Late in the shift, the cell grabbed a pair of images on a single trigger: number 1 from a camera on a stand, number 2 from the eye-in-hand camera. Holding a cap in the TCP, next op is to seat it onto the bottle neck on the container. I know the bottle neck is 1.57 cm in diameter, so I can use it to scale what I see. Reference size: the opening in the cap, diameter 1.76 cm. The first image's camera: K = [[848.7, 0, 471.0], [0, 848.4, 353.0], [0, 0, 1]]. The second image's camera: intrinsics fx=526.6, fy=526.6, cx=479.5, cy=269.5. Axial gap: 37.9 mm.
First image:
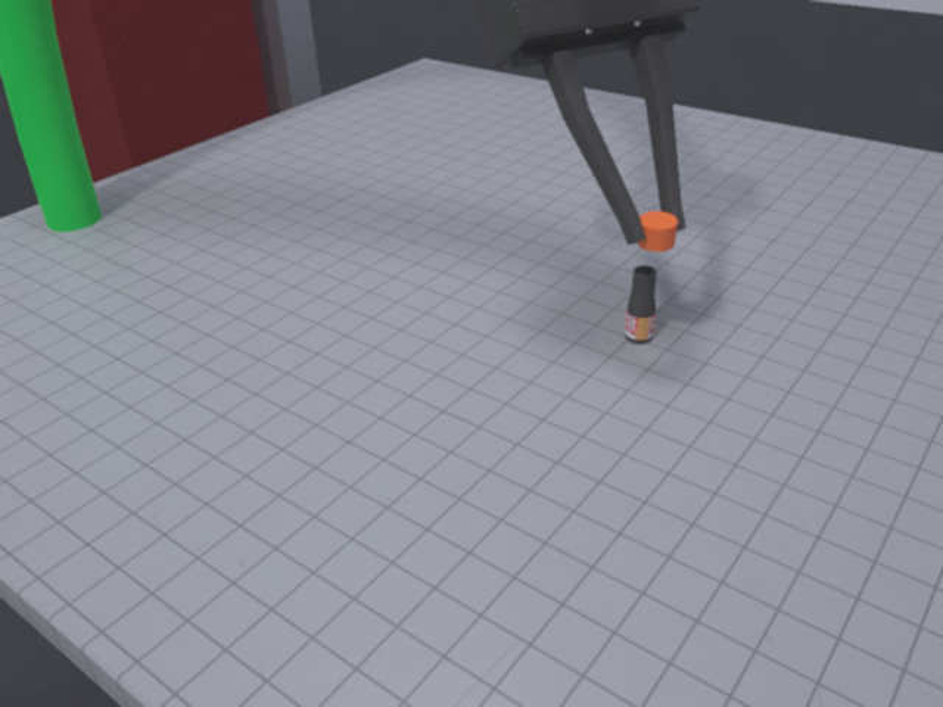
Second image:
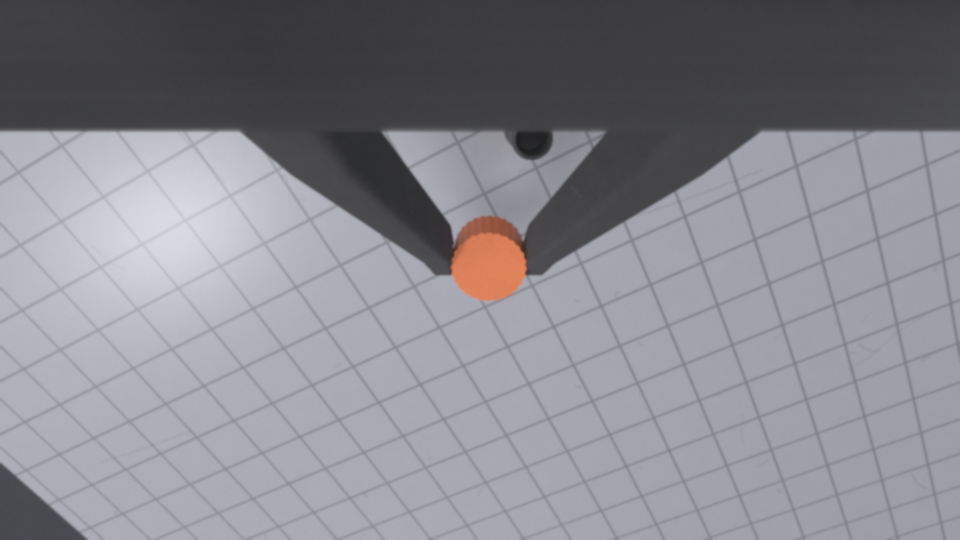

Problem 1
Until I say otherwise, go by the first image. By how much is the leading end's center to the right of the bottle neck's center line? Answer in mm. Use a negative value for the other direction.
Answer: 4.9

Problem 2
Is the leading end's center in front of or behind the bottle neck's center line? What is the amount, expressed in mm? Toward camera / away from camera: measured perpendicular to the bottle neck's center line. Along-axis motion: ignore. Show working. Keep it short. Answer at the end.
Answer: Leading end at x=655, y=242, bottle neck at x=645, y=270
Gap along the axis ≈ 37.9 mm
Pushed straight on, it lands at x=650, y=296
Its miss has a component of 25.0 px toward the viewer
Scale that way ≈ 0.76 px/mm
Offset = 25.0 / 0.76 = 32.9 mm
Final answer: 32.9 mm in front

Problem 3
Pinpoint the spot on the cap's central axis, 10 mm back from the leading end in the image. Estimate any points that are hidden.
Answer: x=657, y=228

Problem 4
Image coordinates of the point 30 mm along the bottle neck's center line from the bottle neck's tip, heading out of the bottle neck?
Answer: x=648, y=229

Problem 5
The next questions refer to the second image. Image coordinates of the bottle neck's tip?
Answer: x=532, y=139

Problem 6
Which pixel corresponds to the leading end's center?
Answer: x=489, y=248

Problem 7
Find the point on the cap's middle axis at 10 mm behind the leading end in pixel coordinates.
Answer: x=488, y=260

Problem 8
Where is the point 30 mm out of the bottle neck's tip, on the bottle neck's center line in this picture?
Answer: x=540, y=155

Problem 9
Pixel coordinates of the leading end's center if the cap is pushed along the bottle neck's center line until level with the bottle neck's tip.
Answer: x=487, y=213

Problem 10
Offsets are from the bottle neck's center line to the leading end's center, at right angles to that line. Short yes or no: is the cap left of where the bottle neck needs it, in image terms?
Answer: Yes

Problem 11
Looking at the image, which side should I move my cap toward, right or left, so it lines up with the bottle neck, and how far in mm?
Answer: Right, 16.6 mm
